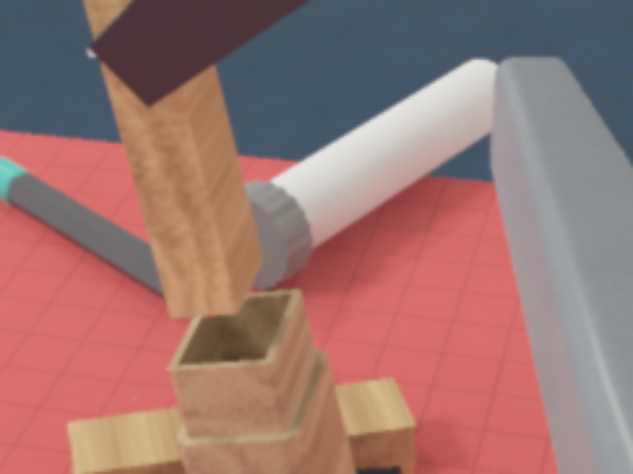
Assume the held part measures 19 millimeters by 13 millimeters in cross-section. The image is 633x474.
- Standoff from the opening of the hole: 8.7 mm

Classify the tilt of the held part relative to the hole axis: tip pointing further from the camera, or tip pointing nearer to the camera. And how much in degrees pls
0 degrees
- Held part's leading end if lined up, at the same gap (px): (225, 288)
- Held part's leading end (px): (218, 290)

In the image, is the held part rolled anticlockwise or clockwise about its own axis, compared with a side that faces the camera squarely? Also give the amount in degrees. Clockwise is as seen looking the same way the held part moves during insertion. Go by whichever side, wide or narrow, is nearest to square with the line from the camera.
Clockwise, 22 degrees
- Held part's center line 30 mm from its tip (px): (180, 145)
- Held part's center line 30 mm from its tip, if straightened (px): (180, 144)
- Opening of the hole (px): (236, 328)
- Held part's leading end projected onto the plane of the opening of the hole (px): (228, 330)
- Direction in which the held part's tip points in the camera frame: [0.21, 0.91, 0.36]
